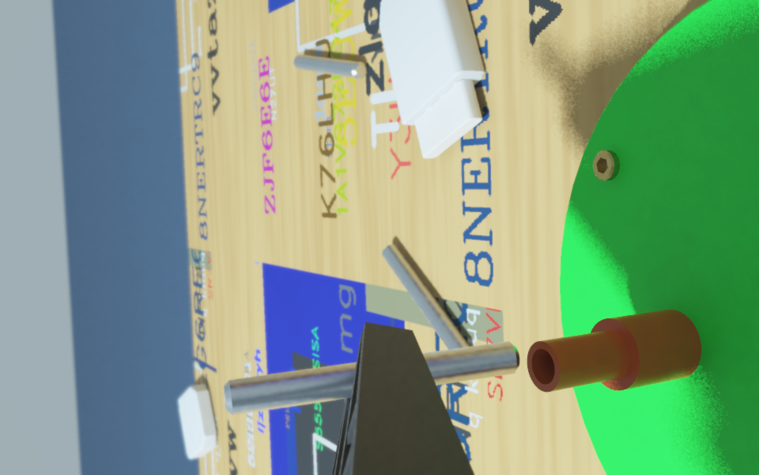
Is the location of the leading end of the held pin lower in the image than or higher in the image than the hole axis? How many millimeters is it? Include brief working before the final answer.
Leading end at [515, 356], hole at [543, 366]
Gap along the axis ≈ 3.0 mm
Pushed straight in, it lands at [530, 354]
Its miss has a component of 14.1 px up in the image
Scale that way ≈ 6.29 px/mm
Offset = 14.1 / 6.29 = 2.2 mm
Answer: Higher, 2.2 mm

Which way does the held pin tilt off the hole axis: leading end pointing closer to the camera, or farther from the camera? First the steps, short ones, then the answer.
If it were straight, the held pin would be seen about 53° from end-on
It's seen about 70° from end-on
Its rear end leans 70 - 53 = 17° farther from the camera, so its leading end points closer to the camera
Answer: Closer

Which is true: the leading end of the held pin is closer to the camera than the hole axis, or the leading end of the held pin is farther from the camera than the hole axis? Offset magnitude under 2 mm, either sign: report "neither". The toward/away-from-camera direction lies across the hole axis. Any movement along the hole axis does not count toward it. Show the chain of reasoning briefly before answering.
Leading end at [515, 356], hole at [543, 366]
Gap along the axis ≈ 3.0 mm
Pushed straight in, it lands at [530, 354]
Its miss has a component of 9.9 px farther from the camera
Scale that way ≈ 3.84 px/mm
Offset = 9.9 / 3.84 = 2.6 mm
Answer: Farther

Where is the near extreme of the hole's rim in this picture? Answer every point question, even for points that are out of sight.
[554, 364]

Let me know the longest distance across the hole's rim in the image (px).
36 px

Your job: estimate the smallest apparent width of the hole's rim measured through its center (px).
22 px

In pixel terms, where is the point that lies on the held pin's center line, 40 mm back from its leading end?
[268, 392]

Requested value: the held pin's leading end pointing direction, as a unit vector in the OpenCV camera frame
[0.97, -0.10, 0.21]

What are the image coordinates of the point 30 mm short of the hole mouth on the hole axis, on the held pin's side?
[378, 395]

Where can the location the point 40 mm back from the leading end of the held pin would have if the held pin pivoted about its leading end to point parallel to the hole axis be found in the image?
[286, 394]

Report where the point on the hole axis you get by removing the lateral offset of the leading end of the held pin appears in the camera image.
[528, 369]
